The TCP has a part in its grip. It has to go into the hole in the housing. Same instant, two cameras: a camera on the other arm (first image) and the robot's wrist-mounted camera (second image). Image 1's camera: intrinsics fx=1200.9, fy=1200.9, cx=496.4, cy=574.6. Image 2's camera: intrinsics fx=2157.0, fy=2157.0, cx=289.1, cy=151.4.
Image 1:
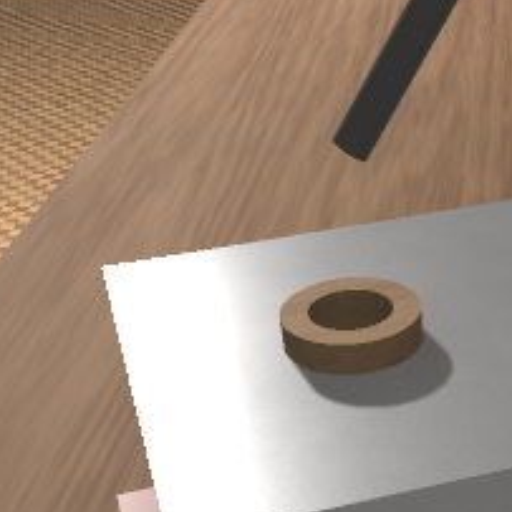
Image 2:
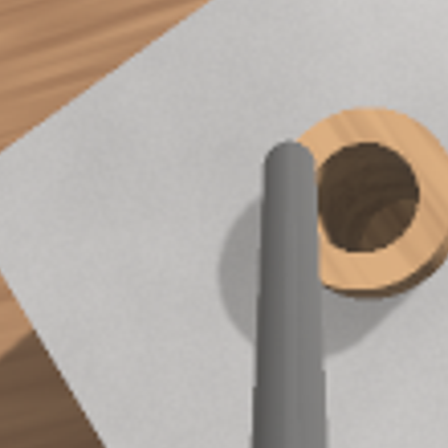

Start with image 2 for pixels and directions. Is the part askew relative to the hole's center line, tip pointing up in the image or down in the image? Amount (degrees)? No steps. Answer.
Up, 31.4 deg
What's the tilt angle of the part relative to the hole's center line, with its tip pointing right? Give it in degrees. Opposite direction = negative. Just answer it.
-13.0
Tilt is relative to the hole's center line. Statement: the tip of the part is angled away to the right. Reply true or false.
false
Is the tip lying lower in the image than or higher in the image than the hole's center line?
Lower
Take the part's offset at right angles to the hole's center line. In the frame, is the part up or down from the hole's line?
It's down from the line in the frame.
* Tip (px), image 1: x=349, y=149
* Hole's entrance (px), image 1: x=350, y=309
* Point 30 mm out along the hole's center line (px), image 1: x=332, y=139
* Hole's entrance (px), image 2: x=363, y=197
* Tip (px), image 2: x=289, y=166
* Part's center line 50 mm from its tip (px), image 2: x=289, y=305
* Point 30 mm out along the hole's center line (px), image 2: x=304, y=134
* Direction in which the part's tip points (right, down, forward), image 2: [0.00, -0.26, 0.97]
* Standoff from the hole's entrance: 29.3 mm
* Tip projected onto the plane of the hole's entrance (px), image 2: x=347, y=224
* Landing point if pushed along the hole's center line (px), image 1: x=366, y=316
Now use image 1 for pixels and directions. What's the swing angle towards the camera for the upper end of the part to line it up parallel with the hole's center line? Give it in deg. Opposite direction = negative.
1.7
